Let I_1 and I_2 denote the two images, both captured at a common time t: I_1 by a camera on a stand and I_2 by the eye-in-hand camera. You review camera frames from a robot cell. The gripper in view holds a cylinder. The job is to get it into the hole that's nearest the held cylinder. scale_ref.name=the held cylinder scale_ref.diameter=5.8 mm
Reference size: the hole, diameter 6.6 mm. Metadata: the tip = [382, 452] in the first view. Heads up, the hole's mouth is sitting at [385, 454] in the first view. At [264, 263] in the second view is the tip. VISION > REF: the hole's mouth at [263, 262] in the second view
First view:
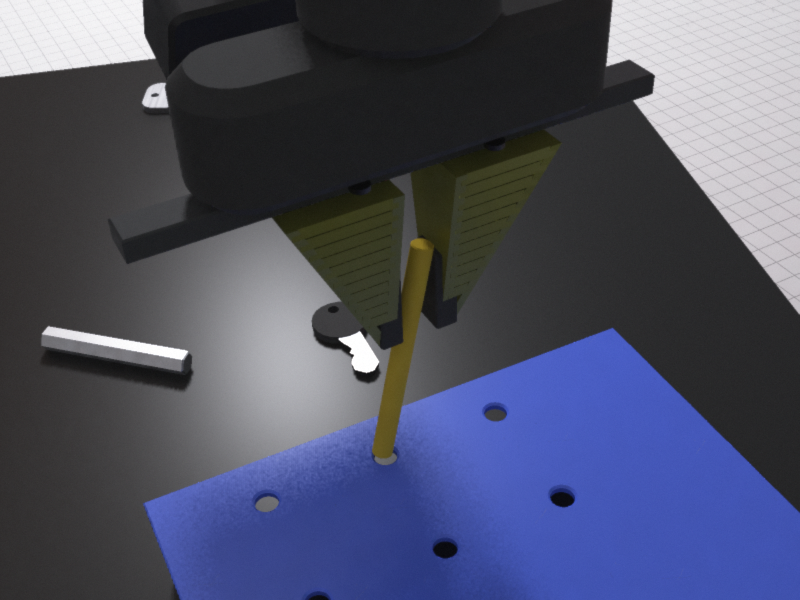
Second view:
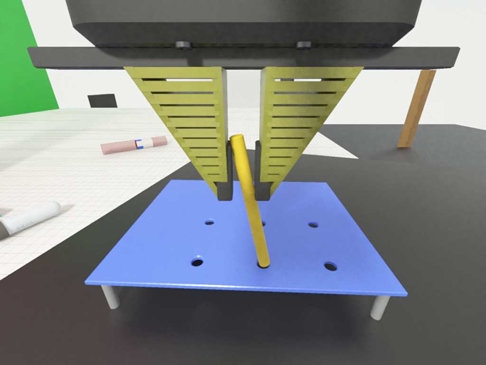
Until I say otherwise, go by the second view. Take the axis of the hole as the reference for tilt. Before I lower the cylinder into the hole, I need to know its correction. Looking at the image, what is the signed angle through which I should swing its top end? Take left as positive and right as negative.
-12°
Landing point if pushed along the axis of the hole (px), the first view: [382, 453]
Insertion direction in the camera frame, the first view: [0.03, 0.77, 0.63]
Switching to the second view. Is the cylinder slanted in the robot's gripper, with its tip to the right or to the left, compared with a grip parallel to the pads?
Right
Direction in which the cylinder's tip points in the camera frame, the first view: [-0.15, 0.82, 0.55]
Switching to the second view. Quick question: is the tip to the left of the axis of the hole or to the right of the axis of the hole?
Right
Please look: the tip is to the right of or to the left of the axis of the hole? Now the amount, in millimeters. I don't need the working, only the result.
Right, 0.8 mm
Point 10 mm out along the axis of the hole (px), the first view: [383, 429]
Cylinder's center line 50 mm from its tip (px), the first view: [410, 306]
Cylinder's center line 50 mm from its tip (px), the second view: [245, 178]
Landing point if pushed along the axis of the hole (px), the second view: [264, 263]
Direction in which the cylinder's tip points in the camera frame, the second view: [0.21, 0.89, 0.40]
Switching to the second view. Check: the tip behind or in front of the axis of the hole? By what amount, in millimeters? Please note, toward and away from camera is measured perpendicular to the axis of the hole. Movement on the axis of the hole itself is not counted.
In front, 0.6 mm
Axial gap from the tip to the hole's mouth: 0.7 mm
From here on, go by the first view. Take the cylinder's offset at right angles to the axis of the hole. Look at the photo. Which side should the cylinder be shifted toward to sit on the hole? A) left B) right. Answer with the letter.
B
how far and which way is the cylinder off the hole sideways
0.9 mm left
